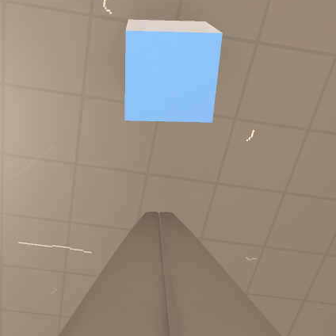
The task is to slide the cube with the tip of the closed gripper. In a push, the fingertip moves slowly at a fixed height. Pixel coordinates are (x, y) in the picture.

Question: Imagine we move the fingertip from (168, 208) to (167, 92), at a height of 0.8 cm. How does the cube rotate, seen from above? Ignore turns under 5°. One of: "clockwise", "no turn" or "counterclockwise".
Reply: no turn

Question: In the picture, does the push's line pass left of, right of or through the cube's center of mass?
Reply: Through it

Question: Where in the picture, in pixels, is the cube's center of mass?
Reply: (167, 67)
